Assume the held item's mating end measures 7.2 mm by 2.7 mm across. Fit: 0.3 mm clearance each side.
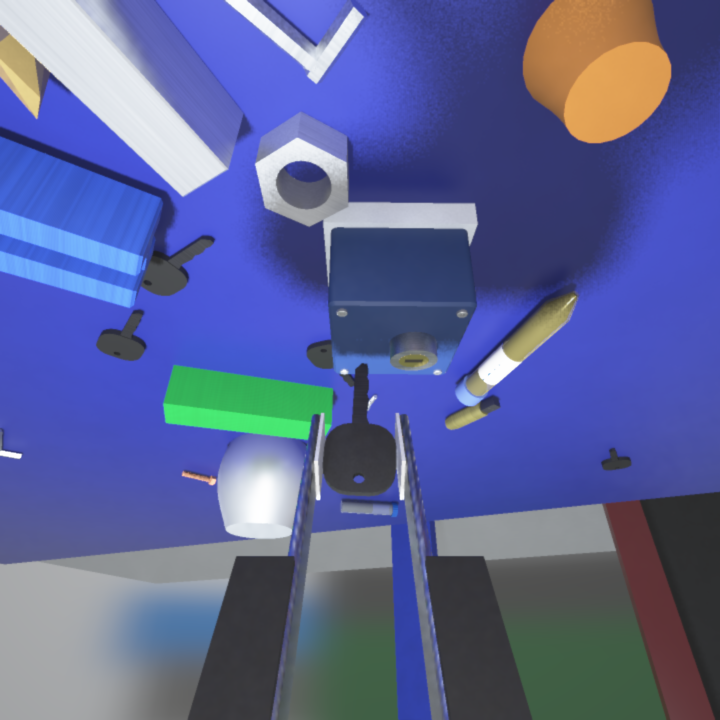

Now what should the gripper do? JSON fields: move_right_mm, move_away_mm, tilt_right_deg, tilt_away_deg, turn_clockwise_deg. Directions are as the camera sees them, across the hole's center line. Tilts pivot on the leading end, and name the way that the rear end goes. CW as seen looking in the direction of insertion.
{"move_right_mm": 20.7, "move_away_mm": 16.7, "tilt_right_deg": 2, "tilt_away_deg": 10, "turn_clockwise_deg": 1}
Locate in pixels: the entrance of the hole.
(413, 360)
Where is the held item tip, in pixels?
(364, 365)
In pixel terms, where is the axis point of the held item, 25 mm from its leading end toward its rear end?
(361, 420)
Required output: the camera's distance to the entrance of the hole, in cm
20.0 cm
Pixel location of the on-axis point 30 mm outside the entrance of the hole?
(417, 426)
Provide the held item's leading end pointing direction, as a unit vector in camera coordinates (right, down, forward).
[0.05, -0.81, 0.58]
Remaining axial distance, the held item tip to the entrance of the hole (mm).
9 mm
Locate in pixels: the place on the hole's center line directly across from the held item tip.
(414, 379)
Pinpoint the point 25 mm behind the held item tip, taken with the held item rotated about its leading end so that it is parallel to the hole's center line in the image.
(364, 425)
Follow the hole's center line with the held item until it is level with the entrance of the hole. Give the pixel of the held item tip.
(364, 345)
